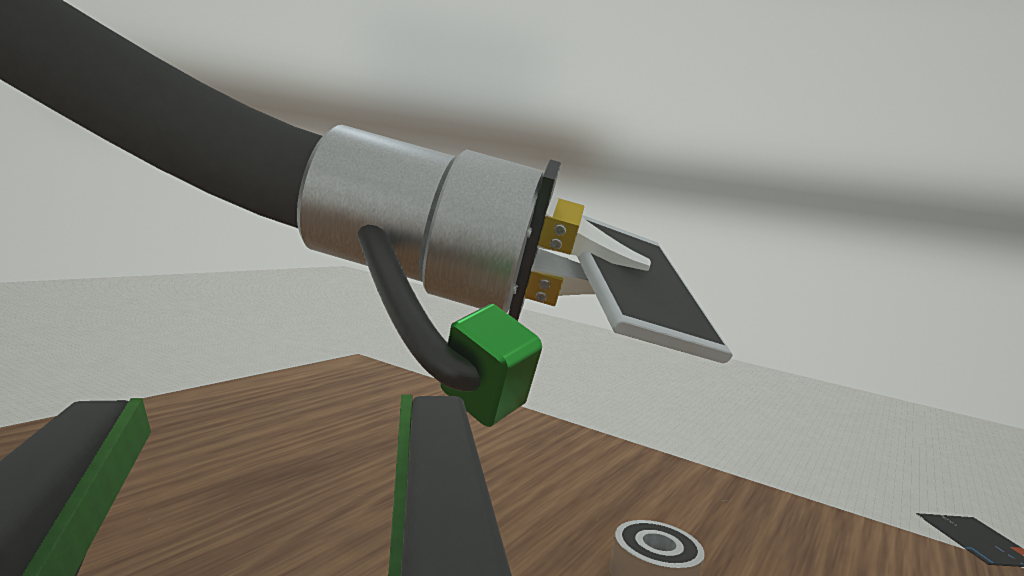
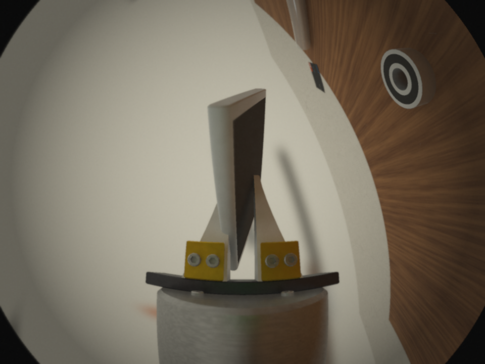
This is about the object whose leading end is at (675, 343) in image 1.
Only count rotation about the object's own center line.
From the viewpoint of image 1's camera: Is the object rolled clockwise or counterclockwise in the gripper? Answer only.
Clockwise
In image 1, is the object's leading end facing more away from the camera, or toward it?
Toward
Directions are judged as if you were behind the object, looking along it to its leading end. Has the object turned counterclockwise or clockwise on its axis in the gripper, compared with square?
Counterclockwise
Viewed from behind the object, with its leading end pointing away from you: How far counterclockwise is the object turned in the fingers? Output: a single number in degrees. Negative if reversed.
16
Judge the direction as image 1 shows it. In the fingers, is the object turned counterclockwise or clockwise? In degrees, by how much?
Clockwise, 16 deg
